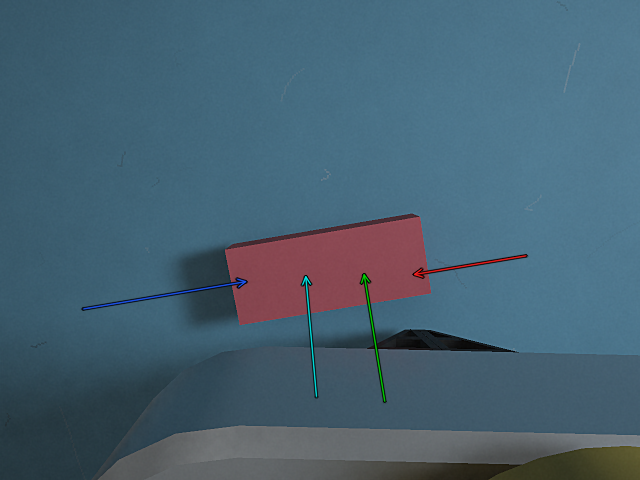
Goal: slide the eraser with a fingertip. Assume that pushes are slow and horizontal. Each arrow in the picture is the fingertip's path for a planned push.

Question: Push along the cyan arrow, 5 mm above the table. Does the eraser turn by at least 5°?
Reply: Yes.
